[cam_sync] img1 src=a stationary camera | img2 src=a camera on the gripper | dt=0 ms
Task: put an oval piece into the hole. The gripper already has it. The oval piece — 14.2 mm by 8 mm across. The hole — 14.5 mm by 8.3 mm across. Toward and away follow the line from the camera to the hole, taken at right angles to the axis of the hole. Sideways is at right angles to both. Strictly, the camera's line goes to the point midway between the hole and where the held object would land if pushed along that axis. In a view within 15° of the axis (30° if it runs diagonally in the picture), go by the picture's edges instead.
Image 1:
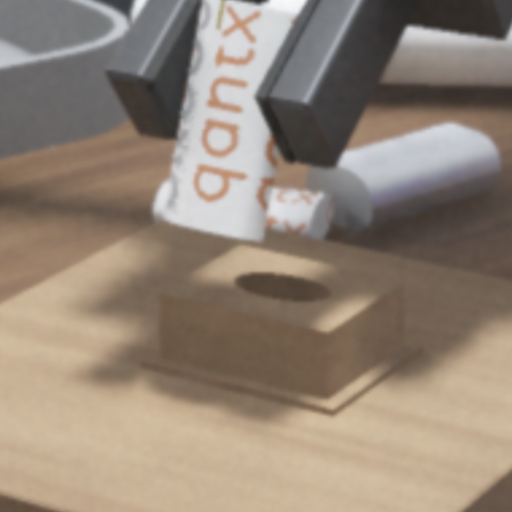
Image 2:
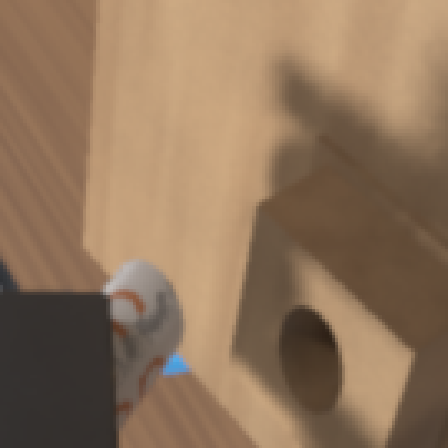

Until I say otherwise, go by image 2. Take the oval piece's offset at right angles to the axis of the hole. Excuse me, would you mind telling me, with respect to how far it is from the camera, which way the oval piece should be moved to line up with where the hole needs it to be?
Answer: Nearer the camera

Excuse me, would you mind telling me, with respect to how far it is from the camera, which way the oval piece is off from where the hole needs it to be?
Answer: Too far from the camera

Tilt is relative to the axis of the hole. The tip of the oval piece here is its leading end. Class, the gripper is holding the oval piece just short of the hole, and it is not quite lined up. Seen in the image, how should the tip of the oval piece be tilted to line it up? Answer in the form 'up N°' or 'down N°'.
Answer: down 19°

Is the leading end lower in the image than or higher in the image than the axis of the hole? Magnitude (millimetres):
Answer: 12 mm higher

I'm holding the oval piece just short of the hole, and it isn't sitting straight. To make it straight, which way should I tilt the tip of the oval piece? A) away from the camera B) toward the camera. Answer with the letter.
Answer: B
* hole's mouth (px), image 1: [282, 286]
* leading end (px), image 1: [212, 229]
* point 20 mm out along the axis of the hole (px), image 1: [280, 143]
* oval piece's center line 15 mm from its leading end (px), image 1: [234, 113]
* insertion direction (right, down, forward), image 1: [-0.02, 0.91, 0.41]
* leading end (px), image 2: [148, 310]
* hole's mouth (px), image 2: [310, 360]
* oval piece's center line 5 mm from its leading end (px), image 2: [120, 346]
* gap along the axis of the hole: 11 mm
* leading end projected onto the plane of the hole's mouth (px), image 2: [234, 259]
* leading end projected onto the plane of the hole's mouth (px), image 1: [214, 311]
